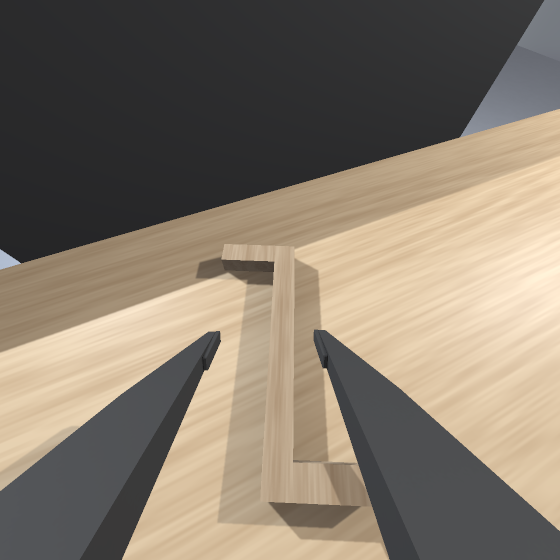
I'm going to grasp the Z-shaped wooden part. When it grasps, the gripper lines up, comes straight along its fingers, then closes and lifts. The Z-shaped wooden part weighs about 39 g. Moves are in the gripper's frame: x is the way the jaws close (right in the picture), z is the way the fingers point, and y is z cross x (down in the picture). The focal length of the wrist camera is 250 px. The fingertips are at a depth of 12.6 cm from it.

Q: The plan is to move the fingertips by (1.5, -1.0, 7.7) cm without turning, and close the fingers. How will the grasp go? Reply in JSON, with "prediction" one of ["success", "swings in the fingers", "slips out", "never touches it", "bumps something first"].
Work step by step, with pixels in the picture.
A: Open fingertips: (259, 281) and (318, 280)
Their height above the table: 1.0 cm
Way in: clear.
The fingers overlap it by 1.1 cm from their tips.
Width at the pads: 1.7 cm
Once gripped, the pads press on it about 5° from head-on.
Weight: about 39 g
Center of mass: (281, 344)
The pads can hold that.
Answer: {"prediction": "success"}
